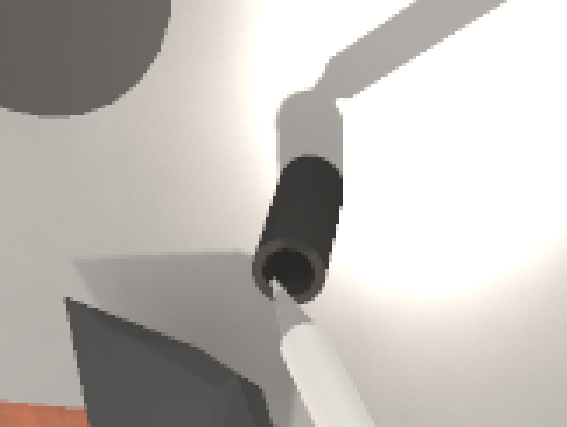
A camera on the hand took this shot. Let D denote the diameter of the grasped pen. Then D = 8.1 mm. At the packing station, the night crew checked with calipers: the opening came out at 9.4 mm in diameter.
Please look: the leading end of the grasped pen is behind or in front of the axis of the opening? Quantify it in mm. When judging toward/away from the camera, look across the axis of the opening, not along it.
0.8 mm in front
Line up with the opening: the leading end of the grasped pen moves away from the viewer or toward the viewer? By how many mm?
0.8 mm away
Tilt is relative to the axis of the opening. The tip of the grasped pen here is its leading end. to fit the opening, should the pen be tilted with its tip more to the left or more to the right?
right
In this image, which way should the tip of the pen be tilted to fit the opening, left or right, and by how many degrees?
Right, 25 degrees
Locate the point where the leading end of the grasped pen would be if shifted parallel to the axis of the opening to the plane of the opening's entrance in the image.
x=277, y=265
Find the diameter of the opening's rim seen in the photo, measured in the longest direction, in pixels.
53
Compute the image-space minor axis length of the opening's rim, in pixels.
46
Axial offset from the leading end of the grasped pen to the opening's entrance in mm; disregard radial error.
5.0 mm
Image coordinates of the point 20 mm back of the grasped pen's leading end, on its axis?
x=308, y=352
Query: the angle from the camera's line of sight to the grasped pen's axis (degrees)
38
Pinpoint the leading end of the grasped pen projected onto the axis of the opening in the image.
x=284, y=288
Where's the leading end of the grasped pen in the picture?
x=273, y=281
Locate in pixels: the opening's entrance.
x=288, y=273
